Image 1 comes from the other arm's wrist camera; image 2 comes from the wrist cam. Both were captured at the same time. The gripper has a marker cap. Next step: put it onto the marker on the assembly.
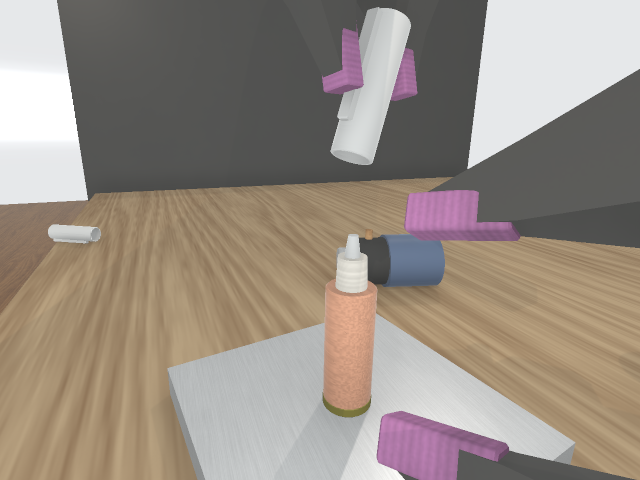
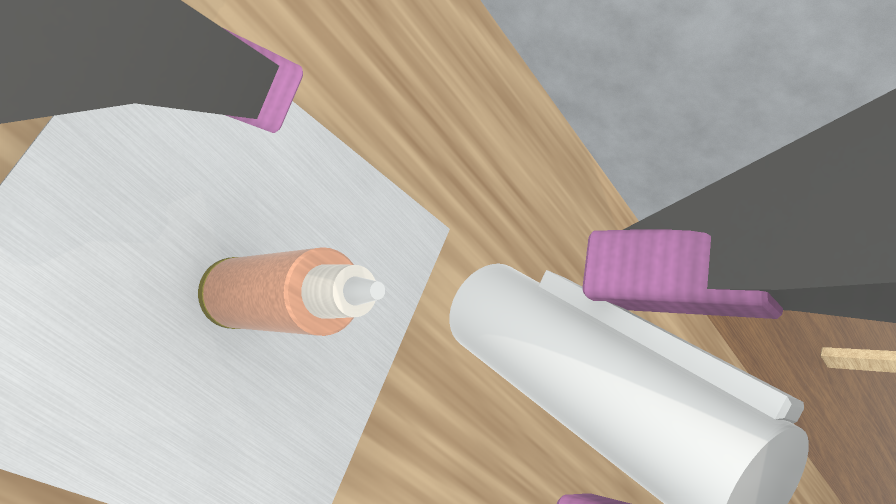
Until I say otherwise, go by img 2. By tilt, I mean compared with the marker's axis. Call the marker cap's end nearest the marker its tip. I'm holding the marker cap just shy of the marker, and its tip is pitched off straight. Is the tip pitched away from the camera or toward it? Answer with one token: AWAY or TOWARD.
AWAY

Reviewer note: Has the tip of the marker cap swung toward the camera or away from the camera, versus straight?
The tip has swung 5° away from the camera.

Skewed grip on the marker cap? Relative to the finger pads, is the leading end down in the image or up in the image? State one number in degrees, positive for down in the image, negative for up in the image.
-23

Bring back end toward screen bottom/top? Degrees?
Toward screen top, 22°

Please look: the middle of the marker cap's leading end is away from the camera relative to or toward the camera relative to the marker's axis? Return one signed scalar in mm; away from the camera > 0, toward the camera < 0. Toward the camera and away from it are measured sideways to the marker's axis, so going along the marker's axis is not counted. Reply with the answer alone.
3

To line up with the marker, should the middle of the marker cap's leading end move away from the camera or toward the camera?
toward
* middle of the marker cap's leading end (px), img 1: (351, 157)
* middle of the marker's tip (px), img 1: (353, 235)
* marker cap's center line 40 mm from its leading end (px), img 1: (384, 39)
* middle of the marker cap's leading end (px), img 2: (486, 306)
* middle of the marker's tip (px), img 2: (377, 290)
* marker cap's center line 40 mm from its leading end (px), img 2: (713, 456)
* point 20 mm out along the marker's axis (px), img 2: (451, 289)
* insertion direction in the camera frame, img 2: [-0.65, 0.05, 0.75]
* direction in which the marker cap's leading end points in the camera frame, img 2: [-0.55, -0.33, 0.77]
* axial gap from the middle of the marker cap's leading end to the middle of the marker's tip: 25 mm
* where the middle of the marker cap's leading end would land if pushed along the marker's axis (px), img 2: (391, 304)
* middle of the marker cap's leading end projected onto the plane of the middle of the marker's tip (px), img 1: (348, 232)
